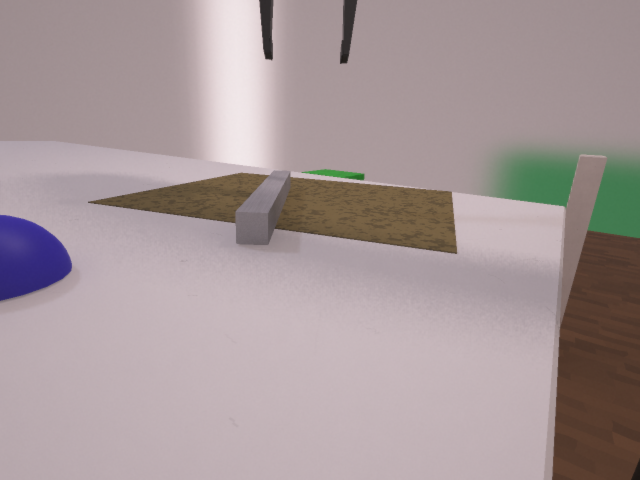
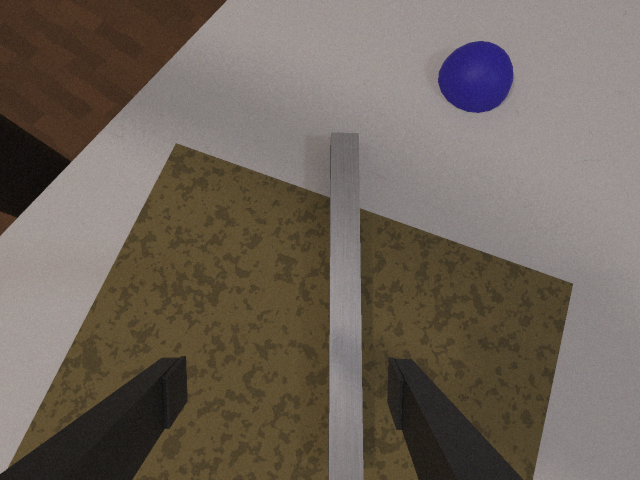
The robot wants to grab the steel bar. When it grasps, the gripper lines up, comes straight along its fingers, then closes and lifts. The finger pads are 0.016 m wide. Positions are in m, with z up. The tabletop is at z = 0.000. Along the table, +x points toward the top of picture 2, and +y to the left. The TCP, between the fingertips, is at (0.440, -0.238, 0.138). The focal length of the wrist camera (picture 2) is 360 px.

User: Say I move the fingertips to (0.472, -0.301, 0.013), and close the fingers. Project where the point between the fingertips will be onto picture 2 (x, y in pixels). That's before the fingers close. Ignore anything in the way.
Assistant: (394, 304)

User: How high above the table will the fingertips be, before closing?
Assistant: 0.013 m

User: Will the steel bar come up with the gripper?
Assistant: No.

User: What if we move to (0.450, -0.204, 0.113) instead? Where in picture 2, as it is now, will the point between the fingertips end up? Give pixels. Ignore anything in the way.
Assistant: (206, 344)

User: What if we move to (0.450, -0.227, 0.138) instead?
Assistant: (254, 348)

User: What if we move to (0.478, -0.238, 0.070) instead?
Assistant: (299, 286)

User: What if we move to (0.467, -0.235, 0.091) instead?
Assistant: (289, 305)
